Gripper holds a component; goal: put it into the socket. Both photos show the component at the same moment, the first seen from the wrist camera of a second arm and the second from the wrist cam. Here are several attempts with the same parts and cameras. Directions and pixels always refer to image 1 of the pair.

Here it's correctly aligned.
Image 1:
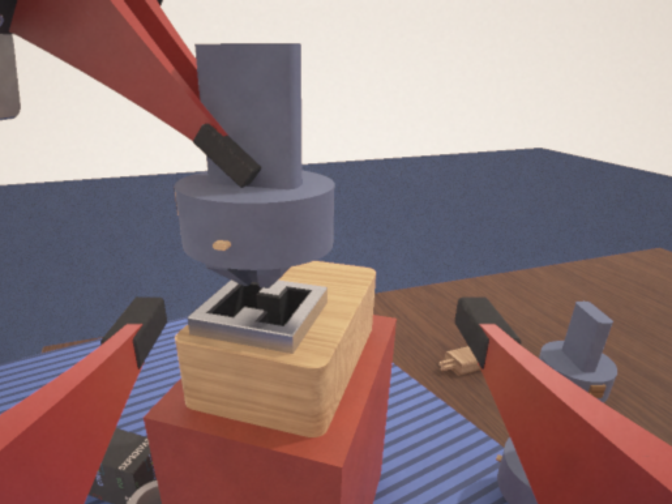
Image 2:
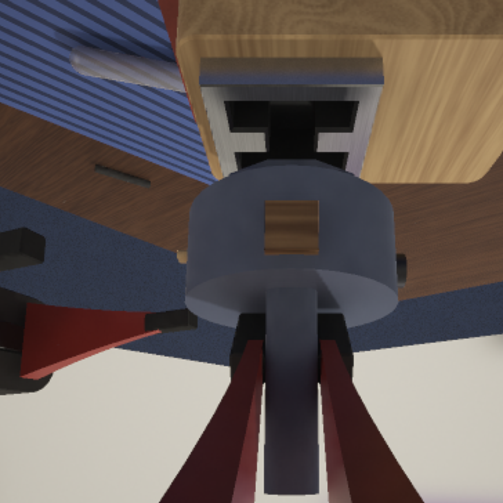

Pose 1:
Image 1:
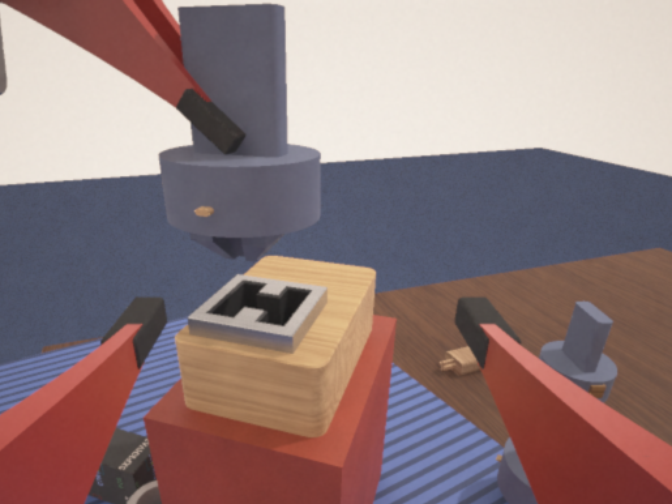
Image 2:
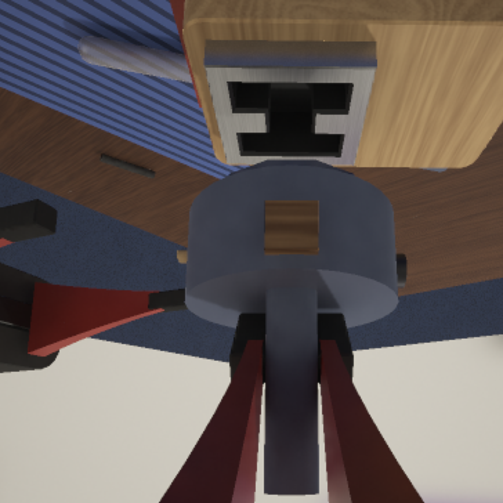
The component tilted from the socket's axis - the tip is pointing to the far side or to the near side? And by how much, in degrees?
1° to the near side
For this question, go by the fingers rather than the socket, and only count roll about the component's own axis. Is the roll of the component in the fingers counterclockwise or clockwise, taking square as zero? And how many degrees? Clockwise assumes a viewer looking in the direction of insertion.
0°
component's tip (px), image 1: (247, 254)
